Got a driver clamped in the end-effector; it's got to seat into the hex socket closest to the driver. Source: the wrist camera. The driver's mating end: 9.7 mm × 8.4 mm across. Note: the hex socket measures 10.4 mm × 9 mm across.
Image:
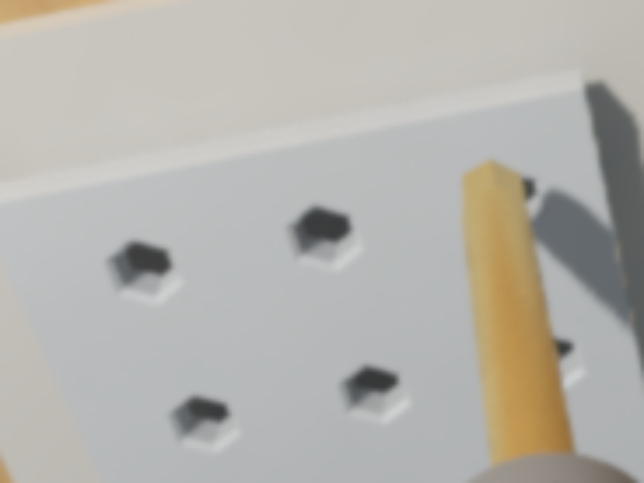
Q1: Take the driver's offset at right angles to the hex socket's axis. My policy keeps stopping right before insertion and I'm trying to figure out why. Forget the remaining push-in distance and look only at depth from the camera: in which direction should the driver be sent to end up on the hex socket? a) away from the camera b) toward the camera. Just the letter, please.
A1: a
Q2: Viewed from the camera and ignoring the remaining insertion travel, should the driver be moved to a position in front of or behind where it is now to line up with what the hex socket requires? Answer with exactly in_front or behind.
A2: behind
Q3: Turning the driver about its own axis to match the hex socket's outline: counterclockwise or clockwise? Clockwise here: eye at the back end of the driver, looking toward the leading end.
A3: counterclockwise
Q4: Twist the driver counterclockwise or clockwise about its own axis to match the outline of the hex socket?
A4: counterclockwise
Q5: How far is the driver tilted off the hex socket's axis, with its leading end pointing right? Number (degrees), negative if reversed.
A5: -5
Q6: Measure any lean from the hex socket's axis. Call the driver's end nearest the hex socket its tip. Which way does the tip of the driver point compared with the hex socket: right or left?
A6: Left
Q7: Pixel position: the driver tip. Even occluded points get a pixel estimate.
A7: (490, 187)
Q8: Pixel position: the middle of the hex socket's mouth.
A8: (509, 203)
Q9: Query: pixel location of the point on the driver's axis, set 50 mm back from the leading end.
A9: (521, 381)
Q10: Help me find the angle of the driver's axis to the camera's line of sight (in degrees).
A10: 28°
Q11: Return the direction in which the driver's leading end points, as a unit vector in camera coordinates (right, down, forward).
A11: [-0.09, -0.54, 0.84]
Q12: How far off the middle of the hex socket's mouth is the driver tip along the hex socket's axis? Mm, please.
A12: 11.9 mm
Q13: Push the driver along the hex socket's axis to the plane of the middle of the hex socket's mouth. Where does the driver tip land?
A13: (491, 149)
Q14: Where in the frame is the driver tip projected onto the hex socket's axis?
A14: (509, 242)
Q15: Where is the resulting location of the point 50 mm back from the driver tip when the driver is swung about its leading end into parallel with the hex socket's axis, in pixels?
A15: (484, 387)
